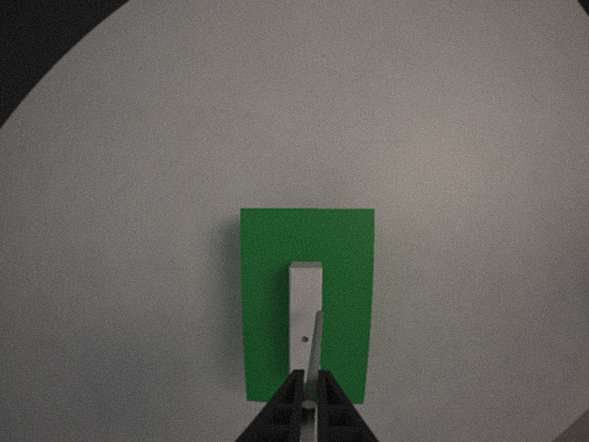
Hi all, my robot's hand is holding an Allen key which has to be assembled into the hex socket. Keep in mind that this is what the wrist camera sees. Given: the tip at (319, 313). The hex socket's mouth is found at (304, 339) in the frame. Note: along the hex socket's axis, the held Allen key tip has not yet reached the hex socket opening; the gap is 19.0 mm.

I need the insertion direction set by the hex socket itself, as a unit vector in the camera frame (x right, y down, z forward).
[0.07, -0.02, 1.00]

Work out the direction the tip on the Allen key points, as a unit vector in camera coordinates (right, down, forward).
[0.11, -0.04, 0.99]

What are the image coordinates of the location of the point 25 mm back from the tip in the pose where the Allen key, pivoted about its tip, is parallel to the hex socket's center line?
(320, 331)

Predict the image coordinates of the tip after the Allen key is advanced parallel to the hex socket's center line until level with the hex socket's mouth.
(319, 303)

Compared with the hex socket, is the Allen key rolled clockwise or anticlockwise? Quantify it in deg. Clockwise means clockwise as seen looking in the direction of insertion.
Hard to tell from this view: somewhere between 5.0 degrees clockwise and 32.0 degrees anticlockwise. I'd look again from closer, or from another side.

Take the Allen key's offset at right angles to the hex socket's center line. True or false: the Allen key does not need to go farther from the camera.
False

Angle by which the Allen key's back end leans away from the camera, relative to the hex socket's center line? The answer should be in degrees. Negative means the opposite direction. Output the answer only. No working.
1.2

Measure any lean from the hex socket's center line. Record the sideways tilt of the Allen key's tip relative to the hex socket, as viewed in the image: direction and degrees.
Right, 2.6°

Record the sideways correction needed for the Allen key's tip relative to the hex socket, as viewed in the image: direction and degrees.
Left, 2.6°
